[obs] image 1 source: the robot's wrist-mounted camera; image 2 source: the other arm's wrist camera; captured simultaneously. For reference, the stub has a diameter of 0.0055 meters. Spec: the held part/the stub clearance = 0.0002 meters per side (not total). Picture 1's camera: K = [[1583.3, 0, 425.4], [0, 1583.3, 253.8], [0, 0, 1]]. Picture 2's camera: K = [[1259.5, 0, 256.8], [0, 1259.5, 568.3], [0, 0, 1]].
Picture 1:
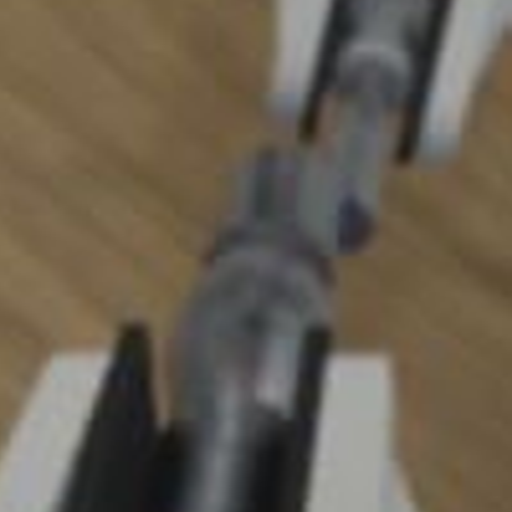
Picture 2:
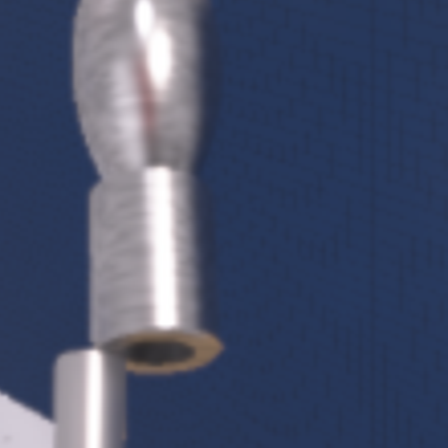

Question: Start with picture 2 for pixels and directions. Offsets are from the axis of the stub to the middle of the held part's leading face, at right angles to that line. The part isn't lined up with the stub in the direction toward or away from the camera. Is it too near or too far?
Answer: Too near
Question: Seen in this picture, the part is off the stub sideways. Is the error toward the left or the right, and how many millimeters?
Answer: Toward the right, 5.1 mm
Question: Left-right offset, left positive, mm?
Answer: -5.1 mm
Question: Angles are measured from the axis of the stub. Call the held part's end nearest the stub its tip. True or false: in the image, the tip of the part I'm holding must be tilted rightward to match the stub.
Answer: False
